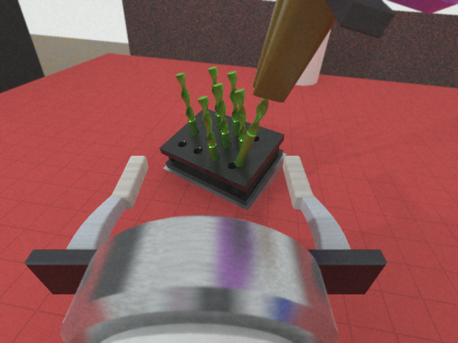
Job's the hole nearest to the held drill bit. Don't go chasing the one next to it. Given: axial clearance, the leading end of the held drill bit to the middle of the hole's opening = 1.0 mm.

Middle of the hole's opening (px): x=232, y=165
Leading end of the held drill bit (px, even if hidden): x=238, y=164
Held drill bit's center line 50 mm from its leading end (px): x=262, y=107
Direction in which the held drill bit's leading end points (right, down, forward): [-0.24, 0.63, 0.74]
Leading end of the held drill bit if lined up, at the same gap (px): x=232, y=164

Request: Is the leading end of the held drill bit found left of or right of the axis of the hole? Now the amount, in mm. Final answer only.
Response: Right, 4.6 mm

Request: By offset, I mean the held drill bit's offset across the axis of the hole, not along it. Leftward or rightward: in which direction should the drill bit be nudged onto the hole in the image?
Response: Leftward
